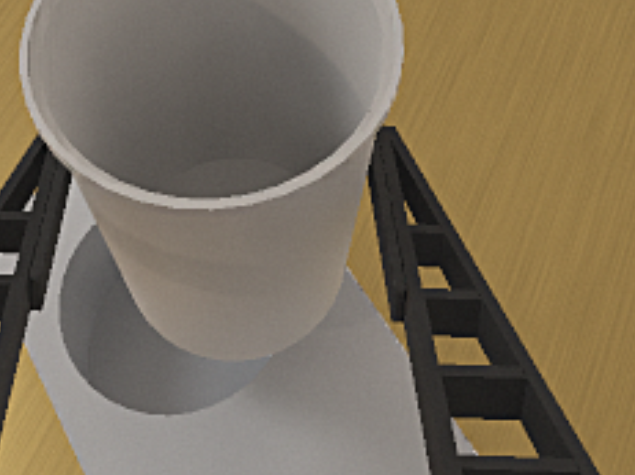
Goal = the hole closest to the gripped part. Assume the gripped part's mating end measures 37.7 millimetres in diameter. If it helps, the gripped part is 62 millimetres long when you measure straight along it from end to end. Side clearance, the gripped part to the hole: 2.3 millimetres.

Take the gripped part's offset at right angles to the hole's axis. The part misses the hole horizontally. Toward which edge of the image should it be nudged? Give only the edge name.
left
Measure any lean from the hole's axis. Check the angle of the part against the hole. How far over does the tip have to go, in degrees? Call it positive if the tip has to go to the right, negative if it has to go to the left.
+4°
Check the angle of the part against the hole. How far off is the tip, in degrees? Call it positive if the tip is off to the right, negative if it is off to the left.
-4°
